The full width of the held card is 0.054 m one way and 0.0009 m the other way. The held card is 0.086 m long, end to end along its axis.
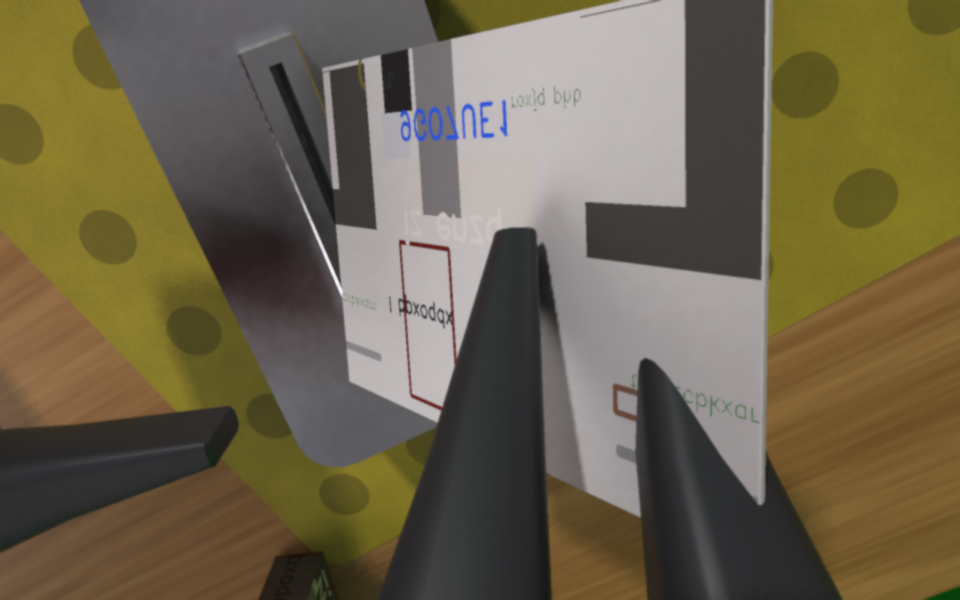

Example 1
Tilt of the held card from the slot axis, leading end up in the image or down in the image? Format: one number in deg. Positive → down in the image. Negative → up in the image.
+7.3
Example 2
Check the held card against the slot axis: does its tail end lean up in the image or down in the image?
up
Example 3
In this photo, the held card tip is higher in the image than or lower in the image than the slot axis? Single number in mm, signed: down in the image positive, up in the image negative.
+0.6
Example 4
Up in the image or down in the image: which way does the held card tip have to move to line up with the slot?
up
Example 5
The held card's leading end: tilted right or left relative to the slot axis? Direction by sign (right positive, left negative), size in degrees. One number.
-18.9
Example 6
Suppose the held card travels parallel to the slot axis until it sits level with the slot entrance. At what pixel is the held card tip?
(326, 209)
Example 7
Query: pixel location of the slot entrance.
(333, 205)
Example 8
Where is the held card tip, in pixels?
(338, 230)
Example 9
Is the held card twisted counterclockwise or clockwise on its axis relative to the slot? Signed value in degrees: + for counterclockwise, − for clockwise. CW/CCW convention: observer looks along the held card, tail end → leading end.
-19.2
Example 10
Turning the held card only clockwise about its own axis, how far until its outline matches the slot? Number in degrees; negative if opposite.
-19.2
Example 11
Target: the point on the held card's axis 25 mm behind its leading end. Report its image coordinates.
(412, 240)
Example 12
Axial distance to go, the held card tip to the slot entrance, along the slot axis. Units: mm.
Can't tell exactly from nearly end-on: roughly 15 to 32 mm. A side view would settle it.
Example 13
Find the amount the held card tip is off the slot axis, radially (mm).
1.6
